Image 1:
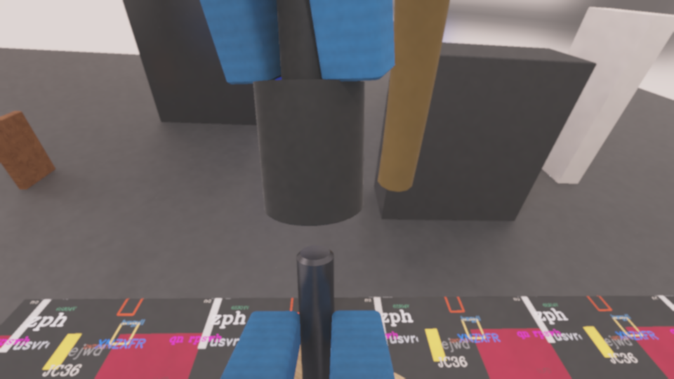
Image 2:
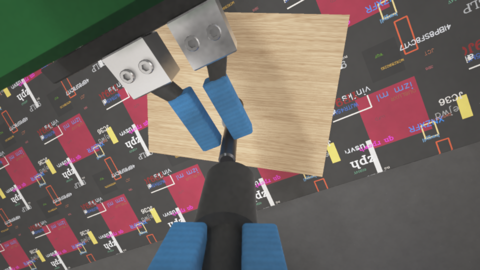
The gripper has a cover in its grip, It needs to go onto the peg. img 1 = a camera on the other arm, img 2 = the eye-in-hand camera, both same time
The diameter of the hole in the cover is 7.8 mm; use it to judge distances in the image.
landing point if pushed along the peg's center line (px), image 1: [315, 242]
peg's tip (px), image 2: [226, 161]
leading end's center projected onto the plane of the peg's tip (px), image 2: [231, 168]
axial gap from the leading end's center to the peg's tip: 8 mm
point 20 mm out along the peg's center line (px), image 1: [312, 148]

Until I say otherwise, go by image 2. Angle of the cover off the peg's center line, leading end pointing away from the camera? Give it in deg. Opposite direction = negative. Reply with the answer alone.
1

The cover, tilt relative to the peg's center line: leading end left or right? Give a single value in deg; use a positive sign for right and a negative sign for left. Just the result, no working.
0
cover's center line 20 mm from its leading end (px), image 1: [310, 100]
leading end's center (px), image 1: [314, 206]
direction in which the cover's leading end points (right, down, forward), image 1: [0.01, 0.96, 0.29]
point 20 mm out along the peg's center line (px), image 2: [221, 198]
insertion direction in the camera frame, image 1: [0.00, 0.96, 0.27]
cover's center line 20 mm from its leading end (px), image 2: [225, 225]
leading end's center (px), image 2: [230, 181]

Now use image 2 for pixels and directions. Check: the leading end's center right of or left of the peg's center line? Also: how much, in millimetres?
2 mm right

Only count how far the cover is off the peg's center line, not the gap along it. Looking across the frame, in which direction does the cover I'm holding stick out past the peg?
To the right.
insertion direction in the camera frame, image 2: [0.01, -0.47, 0.88]
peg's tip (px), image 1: [315, 252]

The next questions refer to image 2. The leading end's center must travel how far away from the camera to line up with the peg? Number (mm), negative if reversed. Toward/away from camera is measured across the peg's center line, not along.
-3
